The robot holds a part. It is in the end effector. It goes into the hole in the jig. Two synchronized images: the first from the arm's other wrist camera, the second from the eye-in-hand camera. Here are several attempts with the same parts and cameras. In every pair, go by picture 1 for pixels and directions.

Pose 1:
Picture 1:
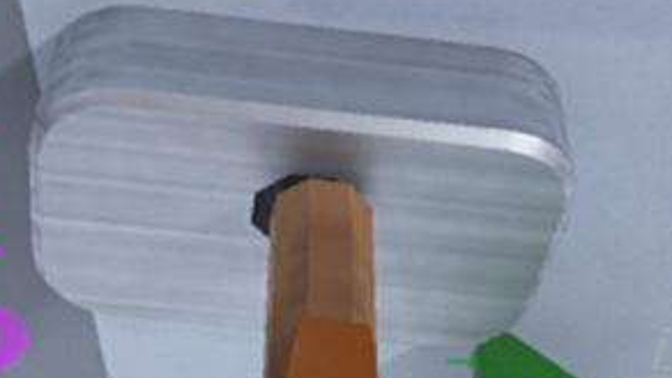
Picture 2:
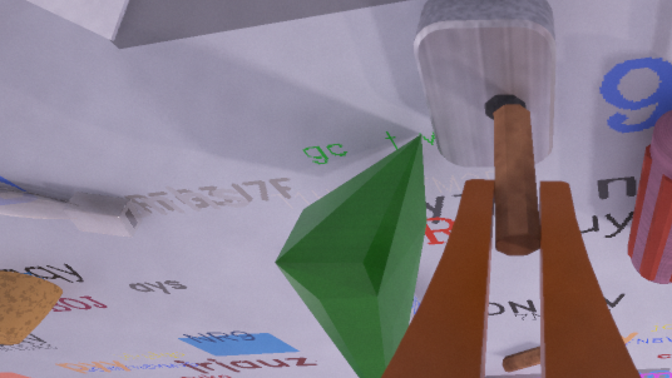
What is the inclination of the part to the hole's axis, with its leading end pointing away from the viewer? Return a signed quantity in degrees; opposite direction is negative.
3

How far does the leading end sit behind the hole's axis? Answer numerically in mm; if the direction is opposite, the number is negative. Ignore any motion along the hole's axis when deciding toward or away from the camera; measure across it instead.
-1.3
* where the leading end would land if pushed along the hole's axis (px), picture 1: [321, 203]
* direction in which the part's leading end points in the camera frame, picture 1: [0.02, -0.68, 0.73]

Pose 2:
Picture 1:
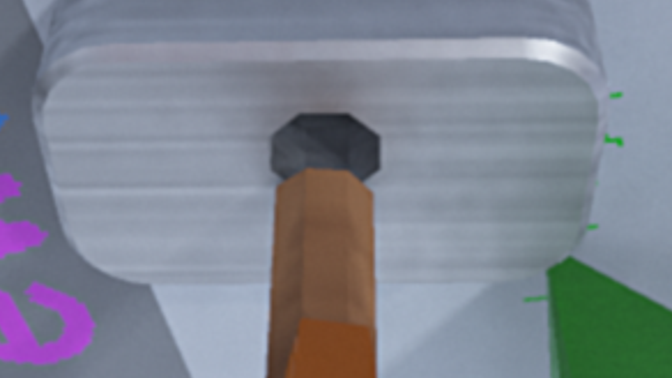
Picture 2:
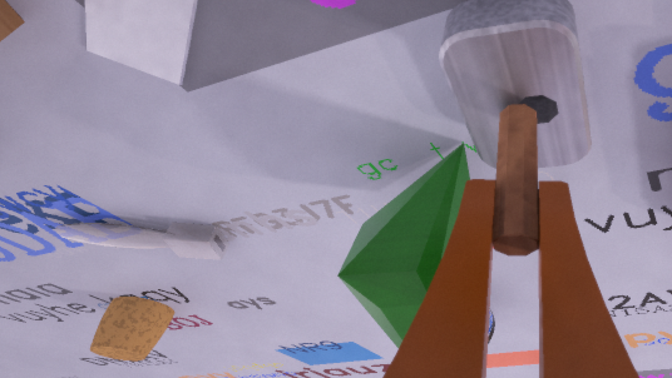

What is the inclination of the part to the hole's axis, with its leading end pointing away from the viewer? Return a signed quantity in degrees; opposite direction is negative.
0

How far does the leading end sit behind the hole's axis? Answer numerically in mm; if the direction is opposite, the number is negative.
4.2
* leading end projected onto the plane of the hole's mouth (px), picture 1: [323, 189]
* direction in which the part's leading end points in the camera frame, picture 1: [0.02, -0.73, 0.69]

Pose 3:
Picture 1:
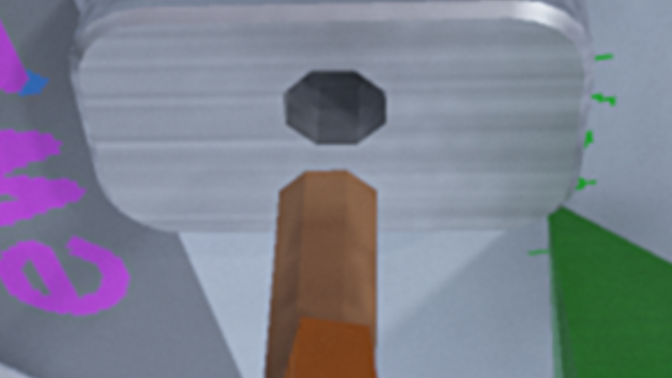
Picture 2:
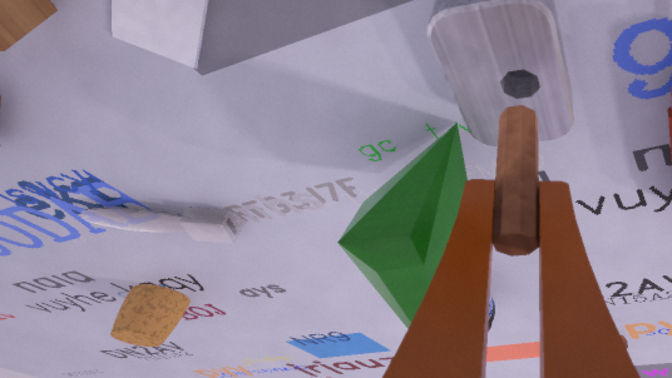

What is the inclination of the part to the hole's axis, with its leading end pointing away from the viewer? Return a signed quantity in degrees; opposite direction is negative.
1

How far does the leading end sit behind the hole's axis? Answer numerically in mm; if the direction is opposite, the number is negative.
0.0
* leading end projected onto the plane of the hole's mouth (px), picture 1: [332, 108]
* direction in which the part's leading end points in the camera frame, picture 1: [0.05, -0.72, 0.69]

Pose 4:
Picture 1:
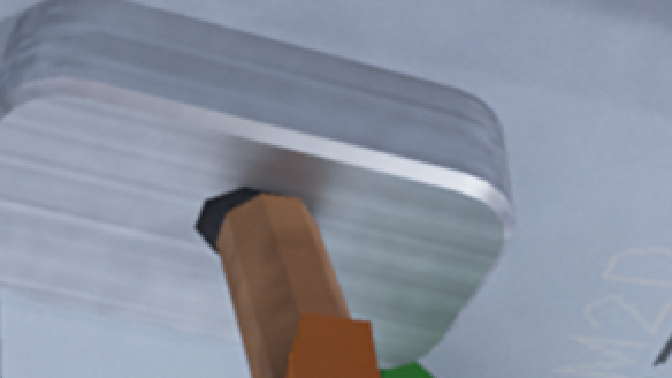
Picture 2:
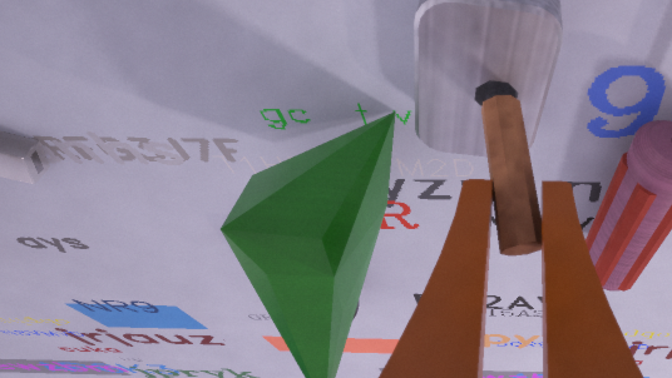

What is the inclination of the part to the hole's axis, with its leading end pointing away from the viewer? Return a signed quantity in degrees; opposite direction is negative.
9

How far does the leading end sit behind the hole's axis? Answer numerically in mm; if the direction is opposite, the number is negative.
-0.8
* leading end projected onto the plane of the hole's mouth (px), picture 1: [266, 220]
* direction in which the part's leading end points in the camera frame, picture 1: [-0.22, -0.61, 0.76]

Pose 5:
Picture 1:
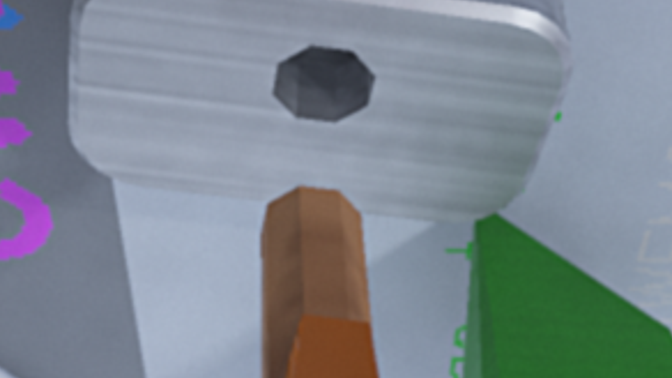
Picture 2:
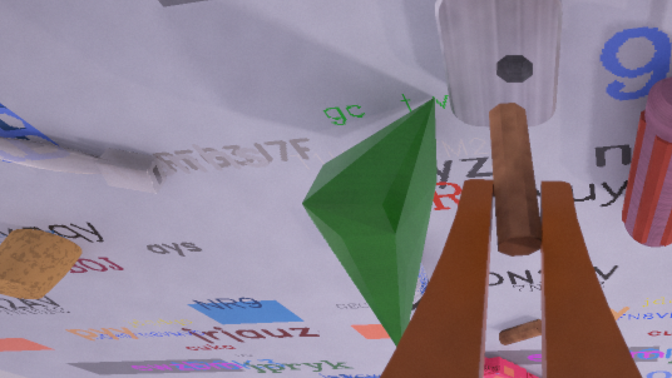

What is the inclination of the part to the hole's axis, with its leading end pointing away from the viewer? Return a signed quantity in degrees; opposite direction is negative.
6

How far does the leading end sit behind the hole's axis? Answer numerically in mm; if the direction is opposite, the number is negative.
1.2
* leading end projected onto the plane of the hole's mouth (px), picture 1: [313, 94]
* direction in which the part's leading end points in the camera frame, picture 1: [-0.03, -0.65, 0.76]

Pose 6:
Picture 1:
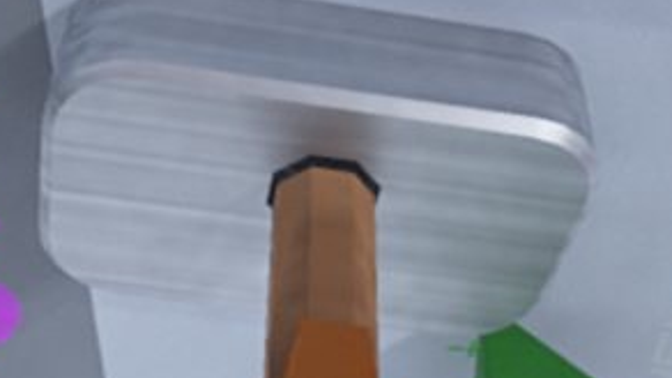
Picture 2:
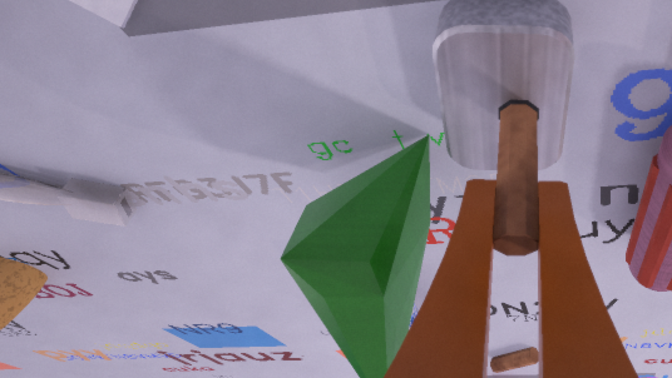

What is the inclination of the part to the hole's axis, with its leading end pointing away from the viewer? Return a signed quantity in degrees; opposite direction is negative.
0

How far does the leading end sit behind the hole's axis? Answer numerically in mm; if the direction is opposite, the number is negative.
0.0
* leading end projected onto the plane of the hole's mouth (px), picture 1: [323, 195]
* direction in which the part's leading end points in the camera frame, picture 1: [0.02, -0.73, 0.69]
